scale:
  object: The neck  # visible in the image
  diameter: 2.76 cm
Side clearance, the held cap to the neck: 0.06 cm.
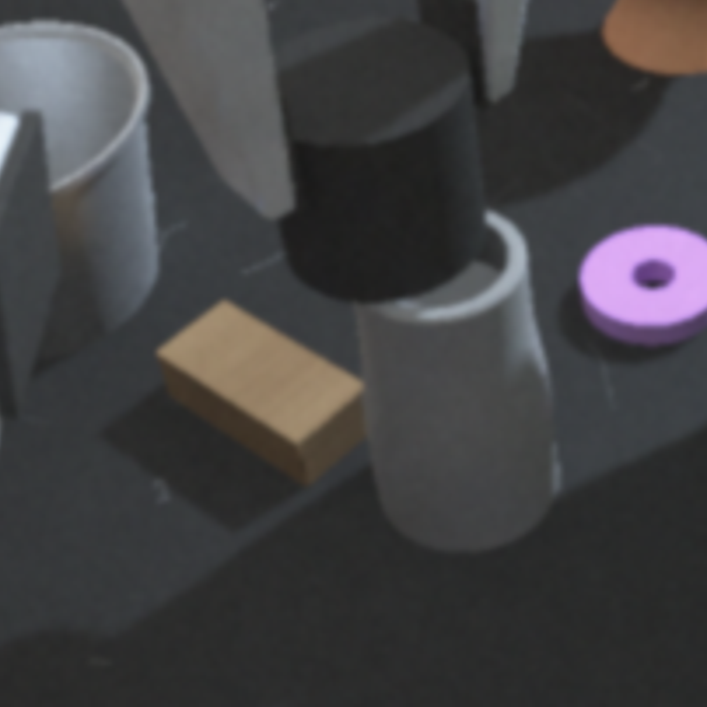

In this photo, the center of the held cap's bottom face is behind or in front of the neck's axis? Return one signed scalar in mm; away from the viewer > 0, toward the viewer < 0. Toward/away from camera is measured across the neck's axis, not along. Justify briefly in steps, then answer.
Leading end at (385, 235), neck at (436, 259)
Gap along the axis ≈ 2.2 mm
Pushed straight on, it lands at (387, 246)
Its miss has a component of 20.2 px away from the viewer
Scale that way ≈ 4.19 px/mm
Offset = 20.2 / 4.19 = 4.8 mm
Final answer: 4.8

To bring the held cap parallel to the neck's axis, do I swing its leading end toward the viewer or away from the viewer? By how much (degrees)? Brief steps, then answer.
If it were straight, the held cap would be seen about 50° from end-on
It's seen about 50° from end-on
Its upper end leans 50 - 50 = 0°
Final answer: 0°

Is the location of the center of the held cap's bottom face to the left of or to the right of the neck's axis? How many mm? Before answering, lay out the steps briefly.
Leading end at (385, 235), neck at (436, 259)
Gap along the axis ≈ 2.2 mm
Pushed straight on, it lands at (387, 246)
Its miss has a component of 47.0 px to the left
Scale that way ≈ 6.45 px/mm
Offset = 47.0 / 6.45 = 7.3 mm
Final answer: 7.3 mm left
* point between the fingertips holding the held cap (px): (370, 139)
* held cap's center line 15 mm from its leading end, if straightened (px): (372, 159)
